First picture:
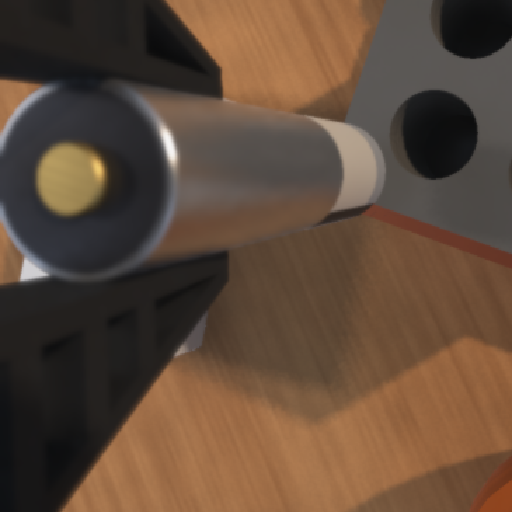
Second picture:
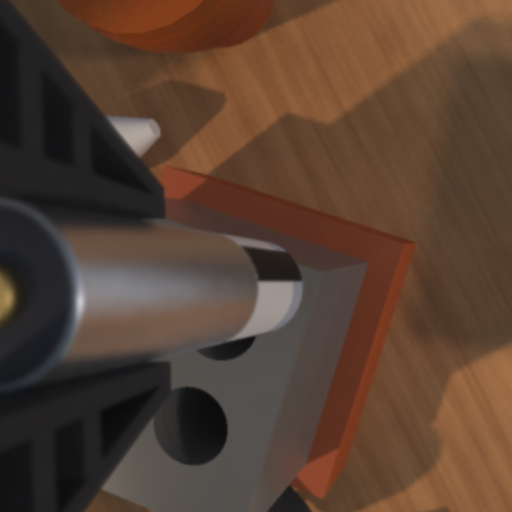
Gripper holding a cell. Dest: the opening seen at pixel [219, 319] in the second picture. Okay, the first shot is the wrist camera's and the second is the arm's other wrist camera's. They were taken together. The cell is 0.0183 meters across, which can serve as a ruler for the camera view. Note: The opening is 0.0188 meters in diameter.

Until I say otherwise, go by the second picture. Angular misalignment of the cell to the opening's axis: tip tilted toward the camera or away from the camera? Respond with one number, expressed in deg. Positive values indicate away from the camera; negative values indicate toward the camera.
1.4

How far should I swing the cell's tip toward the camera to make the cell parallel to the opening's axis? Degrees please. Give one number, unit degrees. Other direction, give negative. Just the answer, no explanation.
1.4

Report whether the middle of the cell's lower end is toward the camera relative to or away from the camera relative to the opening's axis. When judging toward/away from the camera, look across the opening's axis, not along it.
toward

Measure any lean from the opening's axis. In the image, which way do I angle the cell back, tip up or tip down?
Tip up

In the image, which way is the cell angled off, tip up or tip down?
Tip down

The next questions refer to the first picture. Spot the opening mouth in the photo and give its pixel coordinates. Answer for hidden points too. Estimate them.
[433, 134]

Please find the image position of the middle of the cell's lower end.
[339, 171]

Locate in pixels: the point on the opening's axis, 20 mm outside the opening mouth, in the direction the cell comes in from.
[411, 120]

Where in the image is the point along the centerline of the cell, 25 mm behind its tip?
[281, 173]

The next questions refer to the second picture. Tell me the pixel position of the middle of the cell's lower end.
[259, 287]

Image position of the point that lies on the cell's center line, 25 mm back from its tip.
[198, 289]

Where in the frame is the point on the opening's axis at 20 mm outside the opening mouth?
[173, 333]

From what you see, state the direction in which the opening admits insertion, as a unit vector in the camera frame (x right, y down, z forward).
[0.18, -0.09, 0.98]

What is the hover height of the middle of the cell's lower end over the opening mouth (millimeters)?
13.7

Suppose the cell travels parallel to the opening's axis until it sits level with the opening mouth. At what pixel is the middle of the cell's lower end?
[282, 282]

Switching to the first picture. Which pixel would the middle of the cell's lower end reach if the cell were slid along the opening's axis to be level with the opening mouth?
[361, 175]

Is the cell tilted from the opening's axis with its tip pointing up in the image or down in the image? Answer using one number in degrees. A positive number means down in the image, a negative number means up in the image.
-4.0

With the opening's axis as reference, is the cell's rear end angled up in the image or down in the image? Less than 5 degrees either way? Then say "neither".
neither
